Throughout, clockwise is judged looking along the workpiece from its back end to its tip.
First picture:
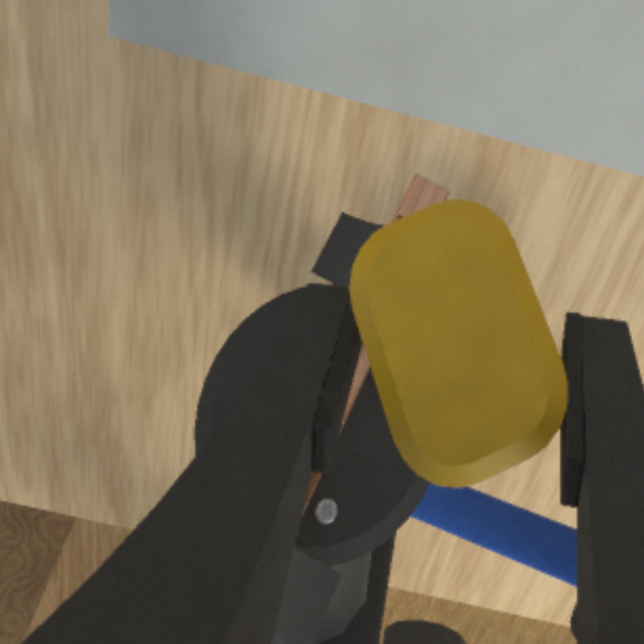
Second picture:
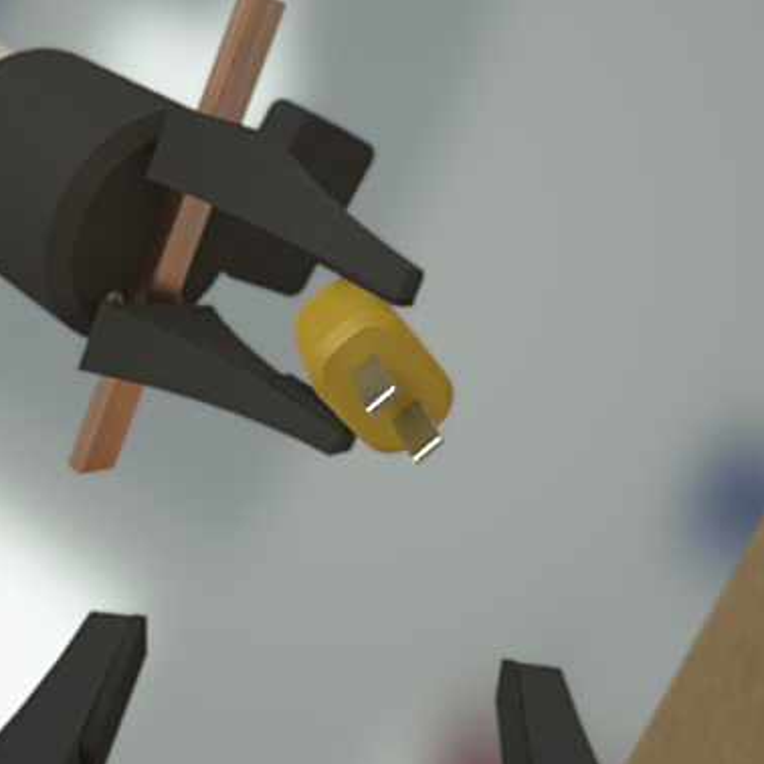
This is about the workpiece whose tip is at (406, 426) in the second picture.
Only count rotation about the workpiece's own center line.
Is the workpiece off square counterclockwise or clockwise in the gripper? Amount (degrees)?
28° counterclockwise
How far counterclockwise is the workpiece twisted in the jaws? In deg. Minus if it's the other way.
+28
